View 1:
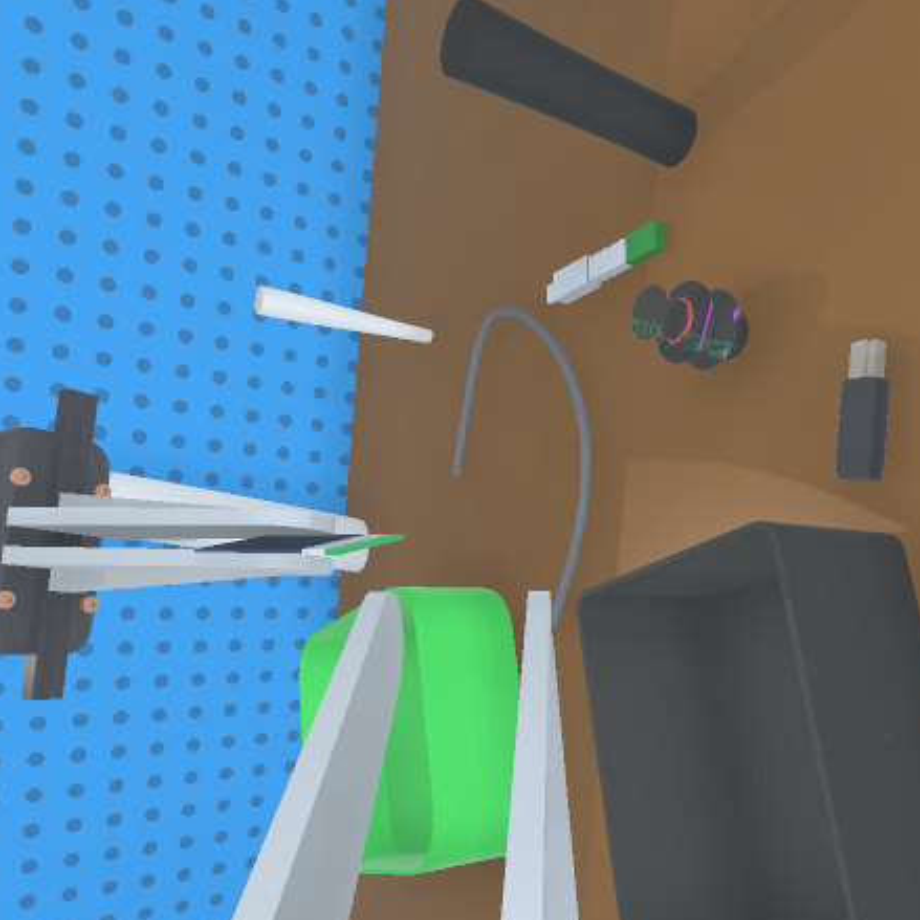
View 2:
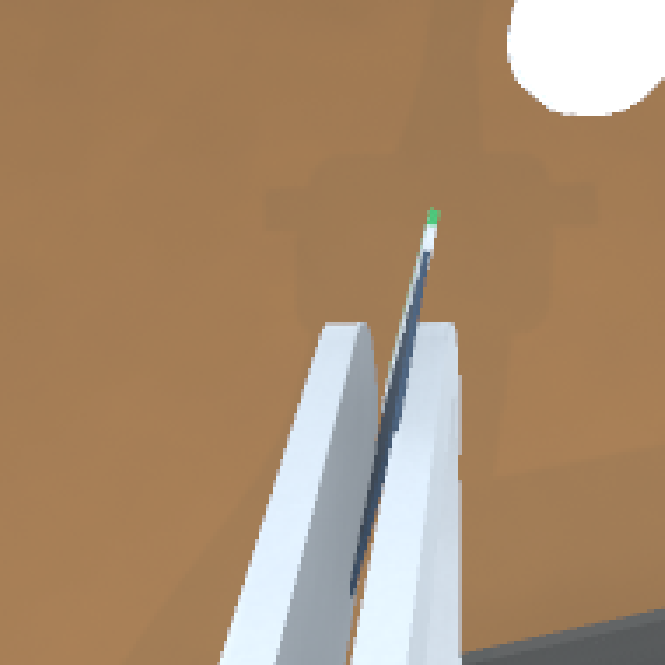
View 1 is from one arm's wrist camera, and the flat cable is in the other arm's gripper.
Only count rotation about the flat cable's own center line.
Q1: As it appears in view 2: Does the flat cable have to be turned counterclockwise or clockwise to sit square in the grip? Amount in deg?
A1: 16 degrees counterclockwise
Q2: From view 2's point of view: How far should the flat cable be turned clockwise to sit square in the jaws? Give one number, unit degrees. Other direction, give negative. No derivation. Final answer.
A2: -16
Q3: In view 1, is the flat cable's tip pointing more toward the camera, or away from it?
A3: toward
